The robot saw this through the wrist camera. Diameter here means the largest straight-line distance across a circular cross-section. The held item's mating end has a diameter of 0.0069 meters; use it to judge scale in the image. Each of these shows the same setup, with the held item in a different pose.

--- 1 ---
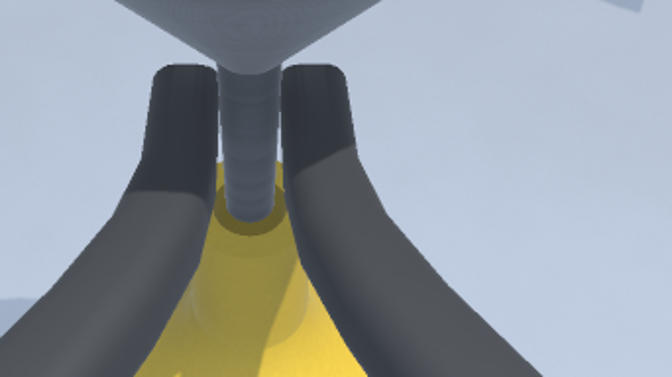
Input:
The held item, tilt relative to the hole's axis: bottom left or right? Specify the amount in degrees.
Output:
0.0°
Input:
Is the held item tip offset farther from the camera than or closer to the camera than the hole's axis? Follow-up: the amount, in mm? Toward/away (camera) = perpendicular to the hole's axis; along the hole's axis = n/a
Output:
0 mm
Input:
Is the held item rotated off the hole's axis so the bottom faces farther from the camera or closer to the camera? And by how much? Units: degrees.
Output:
0.0°
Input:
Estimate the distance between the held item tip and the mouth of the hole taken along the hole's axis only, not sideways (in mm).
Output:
0 mm

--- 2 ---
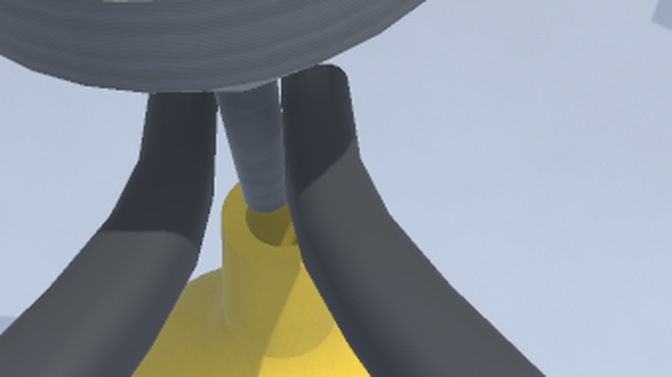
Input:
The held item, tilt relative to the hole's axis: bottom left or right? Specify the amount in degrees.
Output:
right, 6.1°
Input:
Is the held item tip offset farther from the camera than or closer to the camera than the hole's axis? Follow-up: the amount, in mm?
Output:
farther, 1 mm
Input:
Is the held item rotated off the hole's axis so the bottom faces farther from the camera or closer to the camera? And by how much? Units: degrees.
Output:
farther, 7.1°
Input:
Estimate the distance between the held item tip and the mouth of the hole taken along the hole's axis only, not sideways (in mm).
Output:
4 mm

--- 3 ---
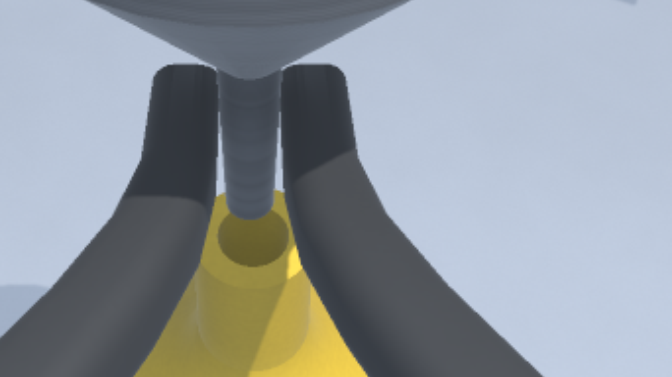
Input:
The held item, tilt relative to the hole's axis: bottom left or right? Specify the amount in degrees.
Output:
0.0°
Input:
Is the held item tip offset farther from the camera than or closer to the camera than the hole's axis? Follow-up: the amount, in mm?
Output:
0 mm
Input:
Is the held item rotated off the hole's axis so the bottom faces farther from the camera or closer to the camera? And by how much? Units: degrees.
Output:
farther, 0.2°
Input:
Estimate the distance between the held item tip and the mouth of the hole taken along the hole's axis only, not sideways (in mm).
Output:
8 mm

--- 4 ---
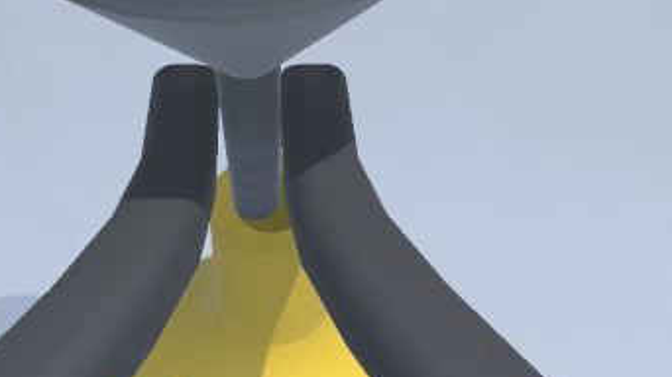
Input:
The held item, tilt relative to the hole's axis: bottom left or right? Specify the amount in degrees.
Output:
right, 1.3°
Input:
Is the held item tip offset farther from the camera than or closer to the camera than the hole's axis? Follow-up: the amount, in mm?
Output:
0 mm
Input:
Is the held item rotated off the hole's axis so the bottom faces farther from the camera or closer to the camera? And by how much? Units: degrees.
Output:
farther, 0.9°
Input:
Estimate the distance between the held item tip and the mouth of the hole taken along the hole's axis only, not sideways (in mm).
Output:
0 mm

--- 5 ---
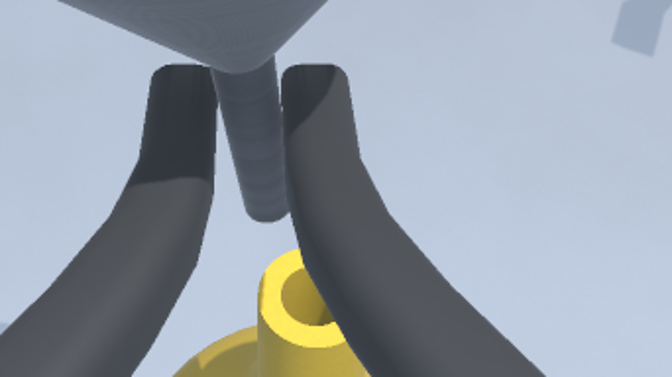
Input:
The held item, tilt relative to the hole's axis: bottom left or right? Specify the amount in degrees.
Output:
right, 7.2°
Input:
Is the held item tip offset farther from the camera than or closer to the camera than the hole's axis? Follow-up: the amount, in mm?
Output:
closer, 2 mm
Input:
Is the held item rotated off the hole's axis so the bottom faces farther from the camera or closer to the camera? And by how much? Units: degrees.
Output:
closer, 0.6°
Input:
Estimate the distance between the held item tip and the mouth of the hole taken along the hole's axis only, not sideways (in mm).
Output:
20 mm

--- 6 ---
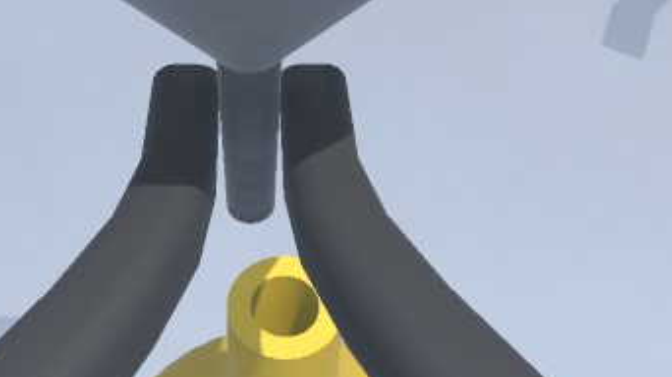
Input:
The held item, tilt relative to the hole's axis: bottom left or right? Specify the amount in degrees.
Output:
right, 0.3°
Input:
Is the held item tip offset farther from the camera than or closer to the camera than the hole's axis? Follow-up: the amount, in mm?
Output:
farther, 1 mm
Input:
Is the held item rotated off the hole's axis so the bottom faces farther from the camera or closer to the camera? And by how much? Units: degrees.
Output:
closer, 0.9°
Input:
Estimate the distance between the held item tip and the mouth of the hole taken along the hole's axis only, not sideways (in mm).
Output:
19 mm

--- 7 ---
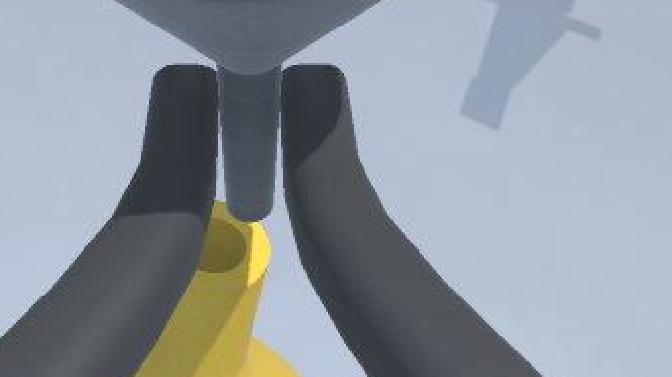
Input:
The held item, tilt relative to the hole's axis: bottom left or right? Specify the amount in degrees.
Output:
right, 8.0°
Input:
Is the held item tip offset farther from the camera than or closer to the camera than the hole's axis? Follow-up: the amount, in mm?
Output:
closer, 2 mm
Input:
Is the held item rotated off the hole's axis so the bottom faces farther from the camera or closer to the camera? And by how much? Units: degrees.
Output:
farther, 7.3°
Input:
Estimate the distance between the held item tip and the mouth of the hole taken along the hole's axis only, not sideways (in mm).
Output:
10 mm
